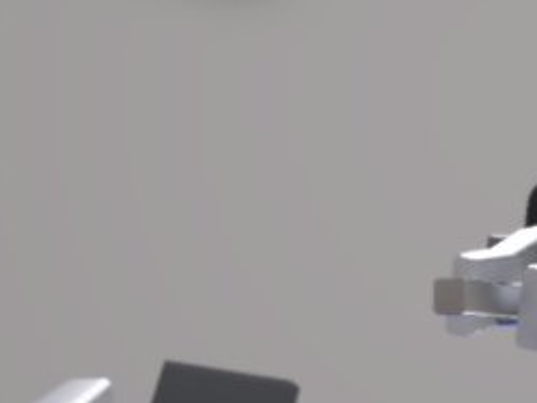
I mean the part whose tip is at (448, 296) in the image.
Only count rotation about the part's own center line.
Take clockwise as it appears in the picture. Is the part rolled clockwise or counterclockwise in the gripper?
counterclockwise
